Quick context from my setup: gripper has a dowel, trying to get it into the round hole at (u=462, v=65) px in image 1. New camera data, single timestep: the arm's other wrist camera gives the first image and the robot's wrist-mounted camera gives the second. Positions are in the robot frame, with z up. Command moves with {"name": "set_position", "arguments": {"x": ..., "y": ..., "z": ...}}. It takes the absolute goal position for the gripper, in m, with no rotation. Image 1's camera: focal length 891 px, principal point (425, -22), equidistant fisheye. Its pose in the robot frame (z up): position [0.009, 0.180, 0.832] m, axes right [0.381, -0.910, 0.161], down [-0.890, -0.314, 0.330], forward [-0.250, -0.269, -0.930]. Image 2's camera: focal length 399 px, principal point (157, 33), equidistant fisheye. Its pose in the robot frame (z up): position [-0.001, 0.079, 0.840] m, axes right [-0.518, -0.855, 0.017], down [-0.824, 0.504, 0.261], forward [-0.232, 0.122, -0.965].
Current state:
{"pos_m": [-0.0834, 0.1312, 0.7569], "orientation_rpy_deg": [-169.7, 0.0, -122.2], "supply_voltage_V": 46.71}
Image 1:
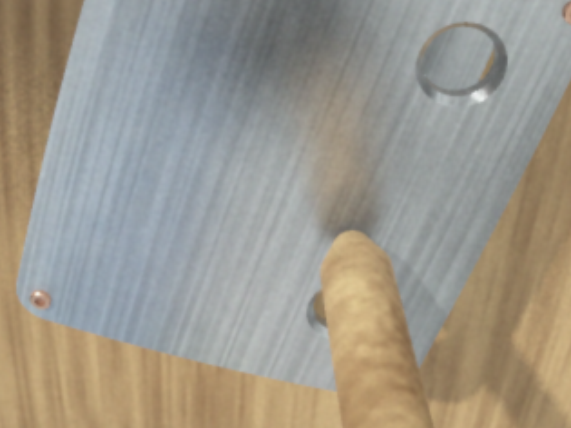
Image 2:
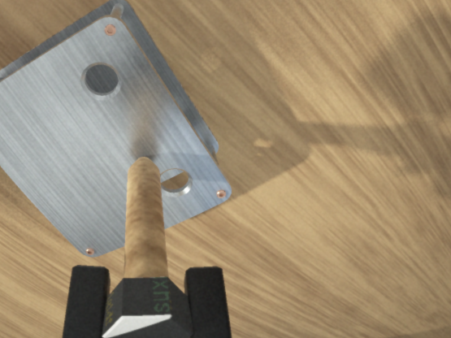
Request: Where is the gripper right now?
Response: [-0.0834, 0.1312, 0.7569]
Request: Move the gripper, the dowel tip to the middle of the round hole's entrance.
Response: {"name": "set_position", "arguments": {"x": -0.0424, "y": 0.1257, "z": 0.7556}}
